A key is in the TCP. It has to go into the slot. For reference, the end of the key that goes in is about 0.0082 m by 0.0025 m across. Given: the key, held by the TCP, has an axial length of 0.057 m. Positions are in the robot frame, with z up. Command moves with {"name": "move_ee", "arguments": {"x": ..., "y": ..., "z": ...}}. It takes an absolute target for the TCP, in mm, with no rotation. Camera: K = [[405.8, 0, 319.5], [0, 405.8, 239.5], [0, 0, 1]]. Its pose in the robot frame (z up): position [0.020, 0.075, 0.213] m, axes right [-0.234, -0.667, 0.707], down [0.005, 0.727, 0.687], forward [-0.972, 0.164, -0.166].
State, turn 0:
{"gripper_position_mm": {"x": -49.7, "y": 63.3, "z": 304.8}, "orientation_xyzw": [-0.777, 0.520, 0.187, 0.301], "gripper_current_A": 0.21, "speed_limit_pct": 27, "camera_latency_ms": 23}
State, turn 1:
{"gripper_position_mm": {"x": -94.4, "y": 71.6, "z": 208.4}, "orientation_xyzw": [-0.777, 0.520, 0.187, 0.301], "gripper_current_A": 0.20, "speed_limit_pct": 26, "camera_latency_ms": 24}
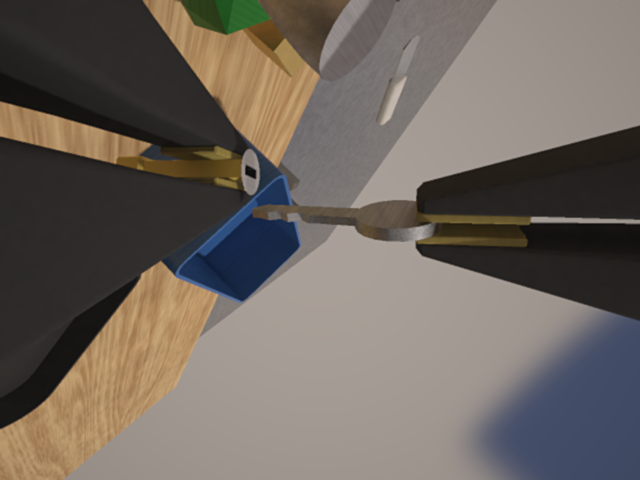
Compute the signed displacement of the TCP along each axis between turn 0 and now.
{"x": -44.7, "y": 8.3, "z": -96.4}
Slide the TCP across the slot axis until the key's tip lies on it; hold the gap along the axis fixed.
{"name": "move_ee", "arguments": {"x": -93.6, "y": 62.3, "z": 200.2}}
